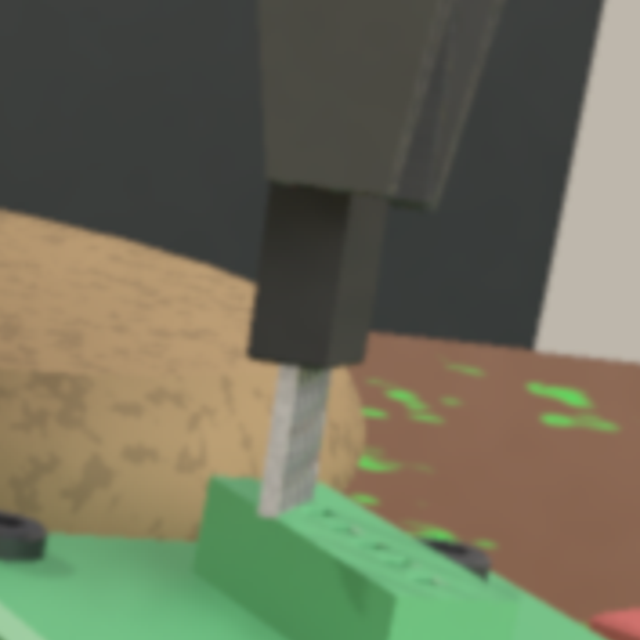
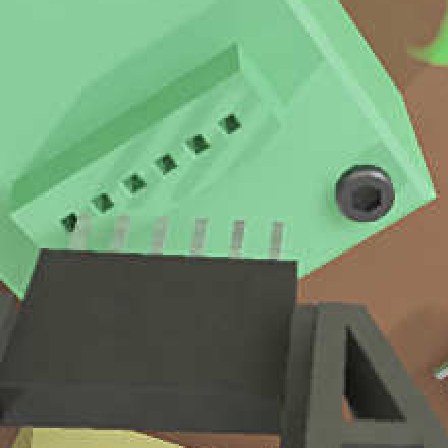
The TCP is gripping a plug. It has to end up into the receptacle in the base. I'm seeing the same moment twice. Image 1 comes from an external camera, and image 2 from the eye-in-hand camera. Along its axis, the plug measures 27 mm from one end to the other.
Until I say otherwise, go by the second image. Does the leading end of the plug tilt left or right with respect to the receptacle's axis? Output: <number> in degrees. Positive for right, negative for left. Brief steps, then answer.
Leading end at (182, 221)
20 mm back along its center line: (154, 354)
If it were straight, that would be at (189, 344)
The difference has a component of 34.7 px left
At about 12.57 px/mm, that's 34.7 / 12.57 = 2.8 mm
Its rear end leans asin(2.8 / 20) = 8° that way, so its leading end points right
Answer: 8
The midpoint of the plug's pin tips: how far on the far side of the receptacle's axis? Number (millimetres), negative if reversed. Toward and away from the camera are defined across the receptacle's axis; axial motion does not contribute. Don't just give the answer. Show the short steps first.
The second image: leading end at (182, 221), receptacle at (149, 175)
The first image: leading end at (287, 507), receptacle at (357, 536)
Let g be the gap along the axis, d the offset away from the second image's camera, and s the offset to the right in the second image
s ≈ 2.8 mm
In the second image it looks 4.2 mm out along the axis: 0.47 g + 0.88 d - 0.02 s = 4.2
In the first image it looks 0.9 mm out along the axis: 0.98 g + 0.02 d - 0.22 s = 0.9
Solving: g = 1.5 mm, d = 4.1 mm
Answer: 4.1
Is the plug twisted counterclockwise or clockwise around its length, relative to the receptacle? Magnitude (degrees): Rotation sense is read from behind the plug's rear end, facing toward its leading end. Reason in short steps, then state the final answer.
Across its leading end, its midline runs from (80, 216) to (284, 226)
Matched to the receptacle, that would run from (102, 264) to (266, 177)
So it's rolled about 34° clockwise
Answer: 34° clockwise
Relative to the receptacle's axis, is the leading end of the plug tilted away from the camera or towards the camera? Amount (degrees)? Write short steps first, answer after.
If it were straight, the plug would be seen about 30° from end-on
It's seen about 34° from end-on
Its rear end leans 34 - 30 = 4° away from the camera, so its leading end points towards the camera
Answer: 4° towards
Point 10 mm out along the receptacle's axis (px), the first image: (388, 370)
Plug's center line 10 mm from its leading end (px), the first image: (311, 335)
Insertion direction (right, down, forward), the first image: [-0.16, 0.95, 0.26]
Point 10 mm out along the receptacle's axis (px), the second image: (150, 230)
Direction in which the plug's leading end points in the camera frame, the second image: [-0.05, -0.61, 0.79]
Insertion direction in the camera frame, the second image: [-0.19, -0.57, 0.80]
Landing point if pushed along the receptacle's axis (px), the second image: (182, 213)
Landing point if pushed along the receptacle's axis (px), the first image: (282, 531)
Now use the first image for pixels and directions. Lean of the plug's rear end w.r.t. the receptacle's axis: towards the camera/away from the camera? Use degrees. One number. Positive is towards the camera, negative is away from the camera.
-8
